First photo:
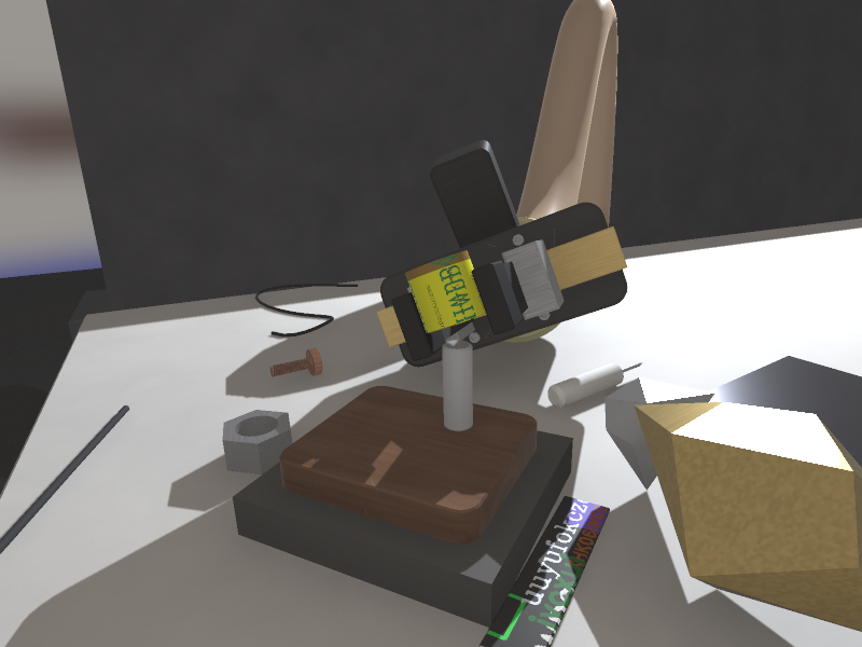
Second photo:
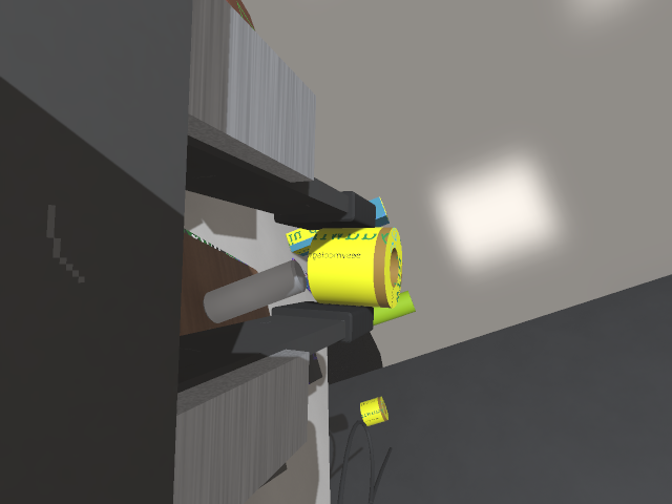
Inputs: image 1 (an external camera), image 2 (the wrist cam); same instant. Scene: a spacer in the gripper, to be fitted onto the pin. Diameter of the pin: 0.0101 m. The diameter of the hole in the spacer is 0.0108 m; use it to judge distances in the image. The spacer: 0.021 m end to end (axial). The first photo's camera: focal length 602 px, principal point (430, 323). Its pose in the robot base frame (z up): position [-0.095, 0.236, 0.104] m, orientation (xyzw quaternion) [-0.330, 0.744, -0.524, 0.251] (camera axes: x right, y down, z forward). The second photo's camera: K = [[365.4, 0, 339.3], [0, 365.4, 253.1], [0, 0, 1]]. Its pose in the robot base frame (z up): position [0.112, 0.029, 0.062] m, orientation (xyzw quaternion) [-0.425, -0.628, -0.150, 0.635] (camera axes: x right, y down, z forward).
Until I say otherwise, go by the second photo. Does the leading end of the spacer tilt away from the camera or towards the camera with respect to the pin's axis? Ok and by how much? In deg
away, 14°
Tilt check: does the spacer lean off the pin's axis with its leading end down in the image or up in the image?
up
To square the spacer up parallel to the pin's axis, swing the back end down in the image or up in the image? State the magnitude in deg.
up, 20°
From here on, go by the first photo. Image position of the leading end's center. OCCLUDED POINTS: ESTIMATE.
(457, 322)
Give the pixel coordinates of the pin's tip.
(457, 344)
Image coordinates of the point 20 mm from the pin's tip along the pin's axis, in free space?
(456, 286)
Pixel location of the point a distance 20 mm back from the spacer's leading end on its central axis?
(437, 265)
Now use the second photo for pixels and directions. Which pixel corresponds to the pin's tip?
(300, 274)
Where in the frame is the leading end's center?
(323, 265)
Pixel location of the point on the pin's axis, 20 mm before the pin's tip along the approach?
(363, 251)
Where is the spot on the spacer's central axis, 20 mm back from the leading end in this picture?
(390, 267)
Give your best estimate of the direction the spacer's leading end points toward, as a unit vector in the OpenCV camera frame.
[-0.93, -0.01, 0.36]
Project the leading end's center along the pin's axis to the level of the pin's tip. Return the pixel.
(299, 274)
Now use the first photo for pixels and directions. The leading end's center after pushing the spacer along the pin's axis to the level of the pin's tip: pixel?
(457, 343)
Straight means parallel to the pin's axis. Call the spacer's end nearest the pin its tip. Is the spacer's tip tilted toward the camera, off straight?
Yes.
